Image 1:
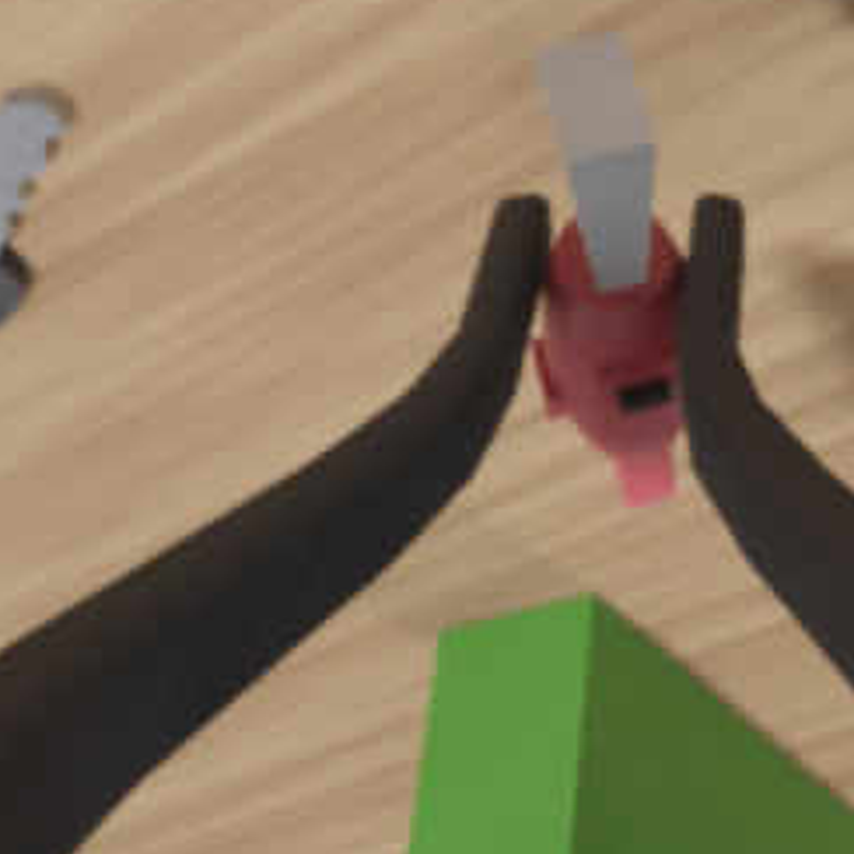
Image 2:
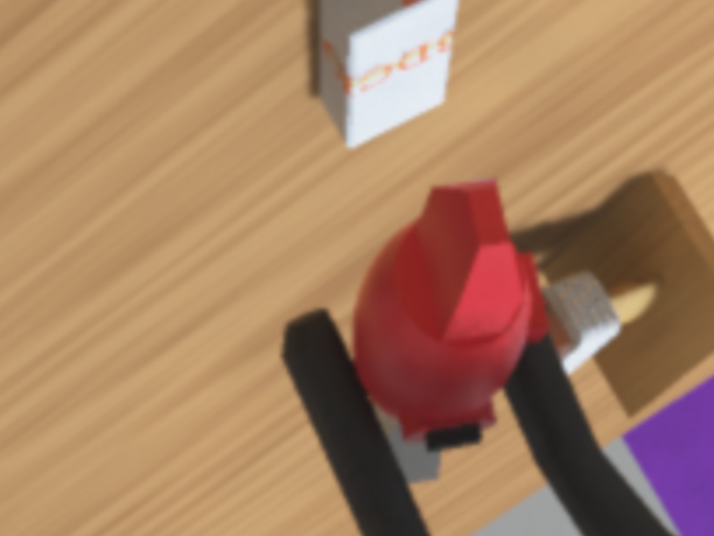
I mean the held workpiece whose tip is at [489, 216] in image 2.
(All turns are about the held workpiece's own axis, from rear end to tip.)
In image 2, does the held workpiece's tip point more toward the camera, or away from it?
Toward
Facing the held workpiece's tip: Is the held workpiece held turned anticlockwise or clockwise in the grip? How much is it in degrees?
18 degrees clockwise
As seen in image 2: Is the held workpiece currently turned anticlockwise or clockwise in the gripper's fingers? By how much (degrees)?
18 degrees clockwise
